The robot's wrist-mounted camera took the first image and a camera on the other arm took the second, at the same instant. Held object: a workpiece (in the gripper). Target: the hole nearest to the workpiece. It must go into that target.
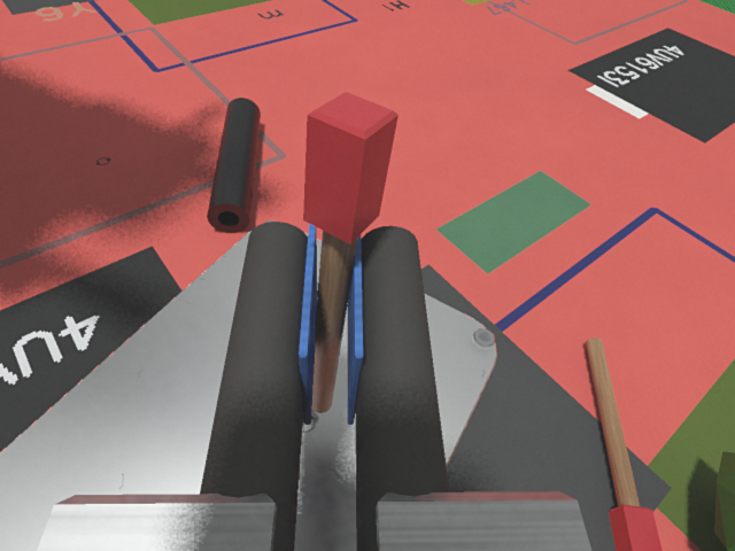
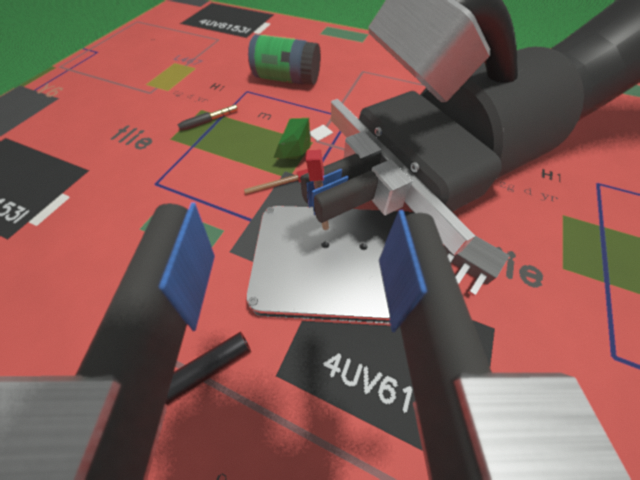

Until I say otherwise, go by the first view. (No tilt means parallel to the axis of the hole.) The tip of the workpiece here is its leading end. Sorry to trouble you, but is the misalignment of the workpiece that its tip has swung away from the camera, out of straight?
No
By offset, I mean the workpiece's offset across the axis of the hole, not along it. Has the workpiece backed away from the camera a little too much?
No
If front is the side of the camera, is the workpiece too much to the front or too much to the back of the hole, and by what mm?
Too much to the front, 2.8 mm.
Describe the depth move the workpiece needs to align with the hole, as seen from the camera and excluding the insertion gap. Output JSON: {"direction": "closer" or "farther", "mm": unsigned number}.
{"direction": "farther", "mm": 2.8}
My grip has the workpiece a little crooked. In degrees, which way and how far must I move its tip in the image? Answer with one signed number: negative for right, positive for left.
-4°
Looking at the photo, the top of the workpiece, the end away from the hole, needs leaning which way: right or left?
left
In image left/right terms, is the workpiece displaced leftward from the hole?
No
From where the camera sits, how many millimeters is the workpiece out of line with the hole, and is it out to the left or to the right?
3.6 mm, to the right
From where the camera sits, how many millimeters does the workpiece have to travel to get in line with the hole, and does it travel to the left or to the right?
3.6 mm, to the left
